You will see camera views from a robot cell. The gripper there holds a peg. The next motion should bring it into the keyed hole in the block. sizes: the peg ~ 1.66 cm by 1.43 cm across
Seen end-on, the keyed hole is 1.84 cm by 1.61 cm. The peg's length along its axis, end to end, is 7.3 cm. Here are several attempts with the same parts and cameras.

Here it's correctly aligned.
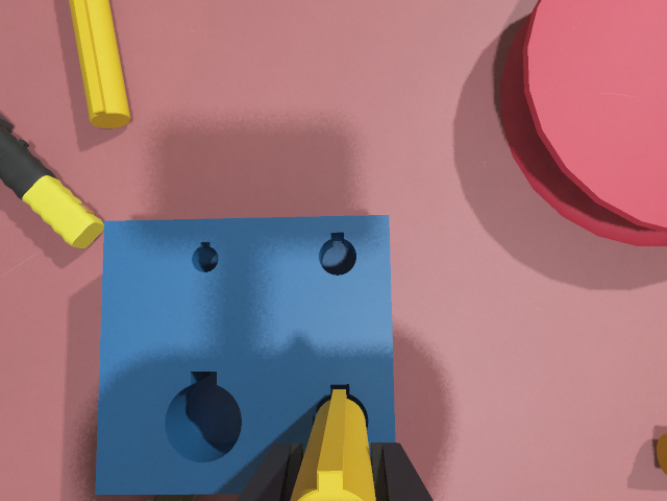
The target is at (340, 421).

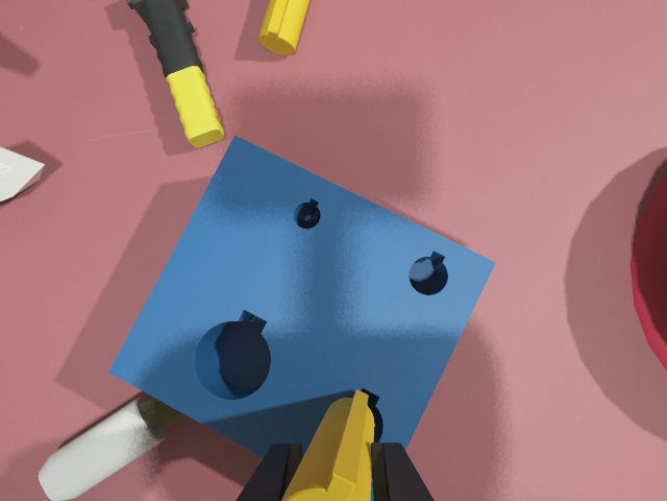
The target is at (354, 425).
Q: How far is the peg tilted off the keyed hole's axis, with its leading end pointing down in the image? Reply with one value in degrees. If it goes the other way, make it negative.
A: 0

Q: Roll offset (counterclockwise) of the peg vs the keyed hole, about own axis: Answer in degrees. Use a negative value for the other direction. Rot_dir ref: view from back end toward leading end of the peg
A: 3

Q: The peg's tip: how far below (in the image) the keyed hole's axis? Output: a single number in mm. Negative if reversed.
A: -1
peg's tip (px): (349, 423)

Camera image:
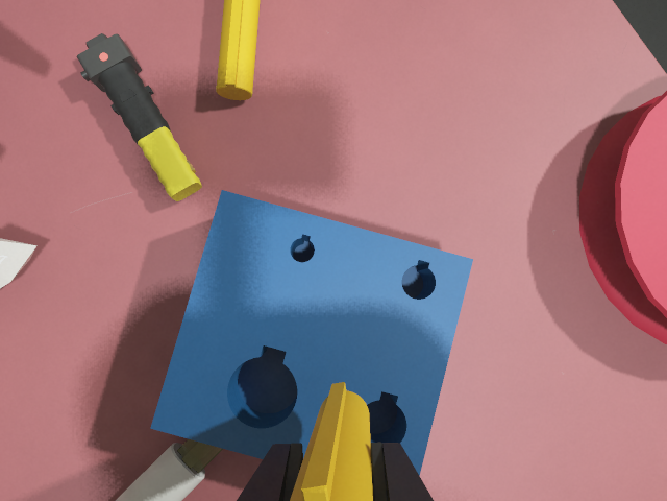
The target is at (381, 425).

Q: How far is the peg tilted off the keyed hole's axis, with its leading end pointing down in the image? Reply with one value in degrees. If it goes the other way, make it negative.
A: -2

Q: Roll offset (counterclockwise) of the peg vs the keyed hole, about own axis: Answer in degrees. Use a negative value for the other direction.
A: 25

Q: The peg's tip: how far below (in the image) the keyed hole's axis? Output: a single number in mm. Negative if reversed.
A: -8
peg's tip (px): (344, 415)
